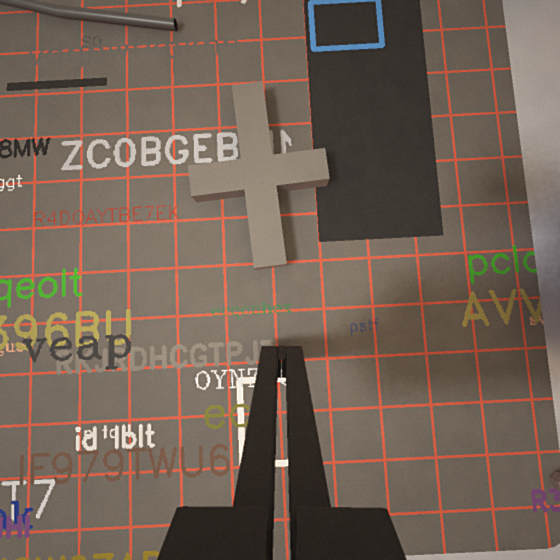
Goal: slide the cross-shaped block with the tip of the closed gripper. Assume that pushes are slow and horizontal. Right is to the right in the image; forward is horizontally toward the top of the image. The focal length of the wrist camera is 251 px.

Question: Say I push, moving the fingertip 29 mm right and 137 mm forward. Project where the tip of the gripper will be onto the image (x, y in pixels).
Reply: [326, 134]

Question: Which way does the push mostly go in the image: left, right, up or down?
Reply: up

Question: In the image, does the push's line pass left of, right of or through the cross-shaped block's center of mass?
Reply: Right of it

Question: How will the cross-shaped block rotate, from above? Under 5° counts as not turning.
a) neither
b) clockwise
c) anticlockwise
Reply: c
